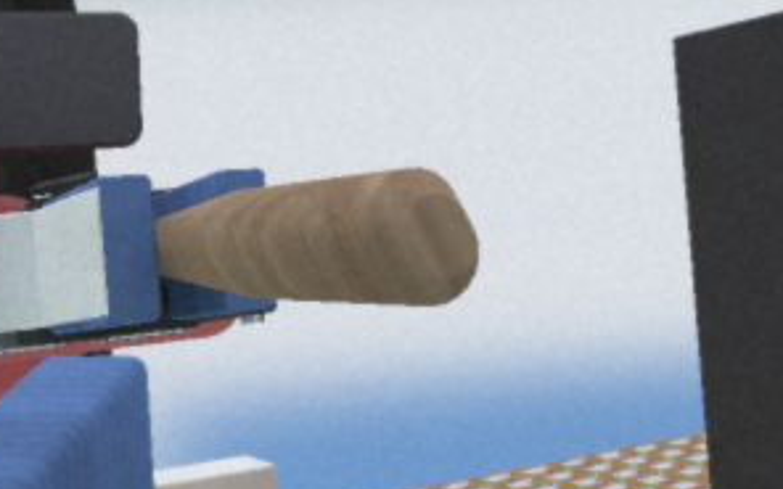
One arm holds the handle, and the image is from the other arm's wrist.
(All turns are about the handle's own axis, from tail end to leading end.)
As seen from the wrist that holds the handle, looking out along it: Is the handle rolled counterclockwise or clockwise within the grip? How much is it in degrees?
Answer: clockwise, 27°

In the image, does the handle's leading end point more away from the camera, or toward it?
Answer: toward

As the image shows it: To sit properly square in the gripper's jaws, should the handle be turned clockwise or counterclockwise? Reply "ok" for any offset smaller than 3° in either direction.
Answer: clockwise

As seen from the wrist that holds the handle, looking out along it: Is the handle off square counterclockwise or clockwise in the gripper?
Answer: clockwise

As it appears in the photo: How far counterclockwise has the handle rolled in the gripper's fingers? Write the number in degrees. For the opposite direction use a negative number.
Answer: 27
